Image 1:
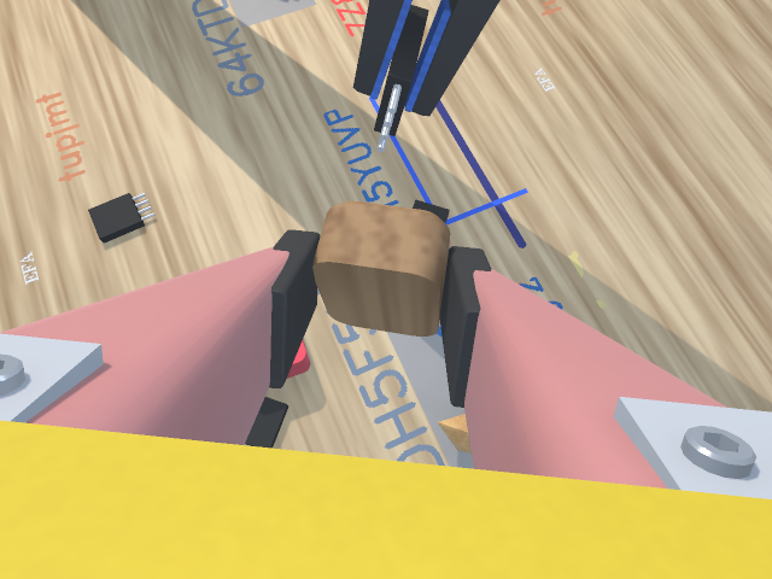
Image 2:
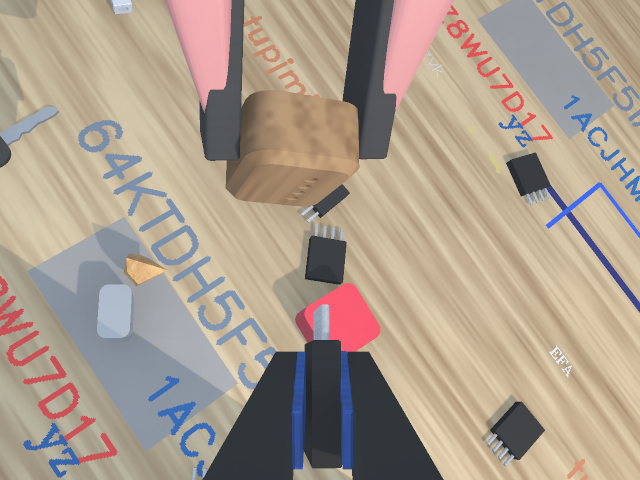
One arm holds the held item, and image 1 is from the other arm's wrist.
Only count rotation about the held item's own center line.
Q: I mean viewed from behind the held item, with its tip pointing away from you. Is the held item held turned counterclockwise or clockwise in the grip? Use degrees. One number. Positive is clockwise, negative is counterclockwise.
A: 6
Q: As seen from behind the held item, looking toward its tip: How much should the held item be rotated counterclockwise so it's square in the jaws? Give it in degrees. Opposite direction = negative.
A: 6
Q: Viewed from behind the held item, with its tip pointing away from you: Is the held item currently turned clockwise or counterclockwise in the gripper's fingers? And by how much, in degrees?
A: Clockwise, 6 deg
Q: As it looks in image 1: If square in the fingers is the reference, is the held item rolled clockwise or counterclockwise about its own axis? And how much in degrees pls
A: Counterclockwise, 6 deg
